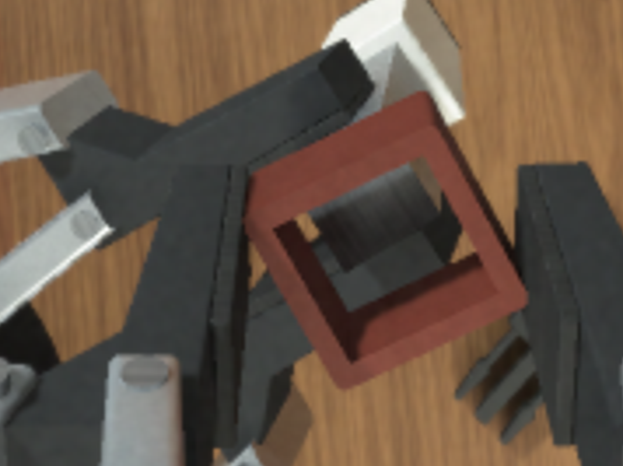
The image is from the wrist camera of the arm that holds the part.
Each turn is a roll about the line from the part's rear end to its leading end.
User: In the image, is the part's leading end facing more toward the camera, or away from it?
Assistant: Away
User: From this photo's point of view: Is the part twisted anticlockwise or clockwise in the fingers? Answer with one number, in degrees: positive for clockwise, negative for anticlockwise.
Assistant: -27.4
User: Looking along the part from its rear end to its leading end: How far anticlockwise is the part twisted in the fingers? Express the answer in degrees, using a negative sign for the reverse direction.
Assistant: 27.4
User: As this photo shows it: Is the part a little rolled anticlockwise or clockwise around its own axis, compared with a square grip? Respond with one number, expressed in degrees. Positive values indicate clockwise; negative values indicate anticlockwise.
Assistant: -27.4
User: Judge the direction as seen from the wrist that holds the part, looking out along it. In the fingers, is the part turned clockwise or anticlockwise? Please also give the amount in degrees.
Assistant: Anticlockwise, 27.4 deg
